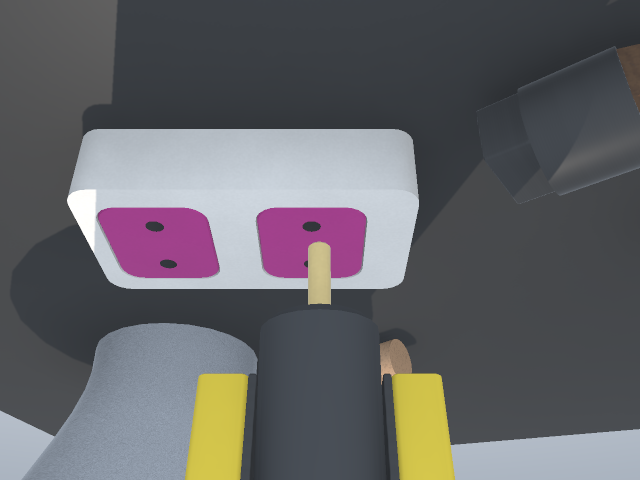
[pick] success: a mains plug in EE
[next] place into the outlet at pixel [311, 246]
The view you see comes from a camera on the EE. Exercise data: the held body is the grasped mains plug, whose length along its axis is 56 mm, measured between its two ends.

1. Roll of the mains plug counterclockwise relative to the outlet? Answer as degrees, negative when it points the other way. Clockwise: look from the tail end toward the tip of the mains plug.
0.0
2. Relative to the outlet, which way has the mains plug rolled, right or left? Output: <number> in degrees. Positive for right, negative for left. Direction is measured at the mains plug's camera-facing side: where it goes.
0.0
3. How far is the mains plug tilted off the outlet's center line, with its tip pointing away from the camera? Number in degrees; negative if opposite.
-3.7
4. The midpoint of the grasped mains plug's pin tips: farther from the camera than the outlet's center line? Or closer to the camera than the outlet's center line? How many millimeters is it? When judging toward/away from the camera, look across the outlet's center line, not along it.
34.0 mm closer
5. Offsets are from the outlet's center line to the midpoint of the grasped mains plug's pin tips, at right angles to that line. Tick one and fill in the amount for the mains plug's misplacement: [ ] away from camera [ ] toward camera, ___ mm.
Toward camera, 34.0 mm
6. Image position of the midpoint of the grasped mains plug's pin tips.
[319, 267]
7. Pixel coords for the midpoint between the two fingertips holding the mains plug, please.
[320, 397]
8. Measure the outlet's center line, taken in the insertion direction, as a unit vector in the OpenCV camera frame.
[0.00, -0.84, 0.55]
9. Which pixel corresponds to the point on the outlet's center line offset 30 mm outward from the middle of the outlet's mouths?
[311, 346]
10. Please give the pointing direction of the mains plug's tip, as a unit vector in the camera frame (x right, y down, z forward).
[0.00, -0.87, 0.49]
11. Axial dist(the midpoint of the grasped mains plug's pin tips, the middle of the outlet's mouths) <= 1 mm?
No
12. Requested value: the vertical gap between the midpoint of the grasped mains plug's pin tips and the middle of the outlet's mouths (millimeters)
27.2
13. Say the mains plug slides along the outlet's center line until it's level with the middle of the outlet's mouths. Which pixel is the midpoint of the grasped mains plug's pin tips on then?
[319, 167]
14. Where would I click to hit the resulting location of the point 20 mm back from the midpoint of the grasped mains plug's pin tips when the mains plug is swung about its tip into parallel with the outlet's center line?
[319, 356]
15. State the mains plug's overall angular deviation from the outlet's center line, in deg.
3.7
